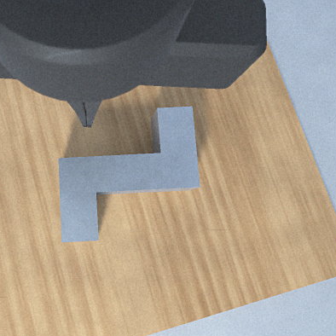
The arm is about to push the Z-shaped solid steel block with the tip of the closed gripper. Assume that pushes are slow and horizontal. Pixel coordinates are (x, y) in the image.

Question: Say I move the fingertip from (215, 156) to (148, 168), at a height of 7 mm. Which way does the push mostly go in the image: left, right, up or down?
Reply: left

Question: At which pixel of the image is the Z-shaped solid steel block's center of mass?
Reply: (126, 174)

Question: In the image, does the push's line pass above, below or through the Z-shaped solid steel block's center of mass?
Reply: Through it

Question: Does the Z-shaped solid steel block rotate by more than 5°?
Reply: No.
